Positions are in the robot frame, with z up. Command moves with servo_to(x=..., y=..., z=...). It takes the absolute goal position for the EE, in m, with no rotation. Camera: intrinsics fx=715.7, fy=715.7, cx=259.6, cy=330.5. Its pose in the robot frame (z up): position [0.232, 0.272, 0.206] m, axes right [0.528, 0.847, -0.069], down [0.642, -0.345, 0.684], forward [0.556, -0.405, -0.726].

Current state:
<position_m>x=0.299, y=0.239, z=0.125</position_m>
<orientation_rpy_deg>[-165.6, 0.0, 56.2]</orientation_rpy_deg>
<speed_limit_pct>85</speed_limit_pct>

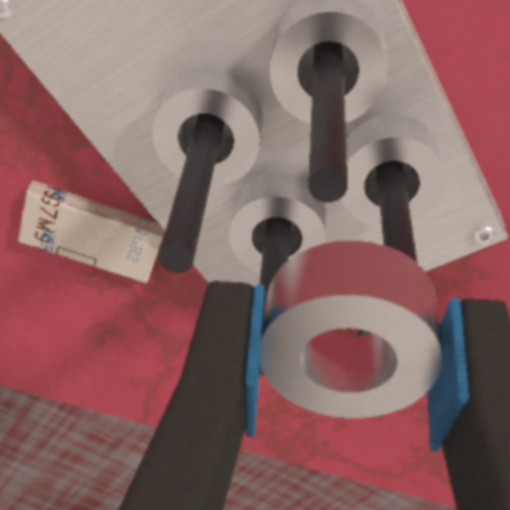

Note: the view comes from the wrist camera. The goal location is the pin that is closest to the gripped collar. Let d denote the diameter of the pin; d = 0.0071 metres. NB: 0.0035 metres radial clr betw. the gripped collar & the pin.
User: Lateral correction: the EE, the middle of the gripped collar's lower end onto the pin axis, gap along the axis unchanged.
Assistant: servo_to(x=0.292, y=0.239, z=0.125)
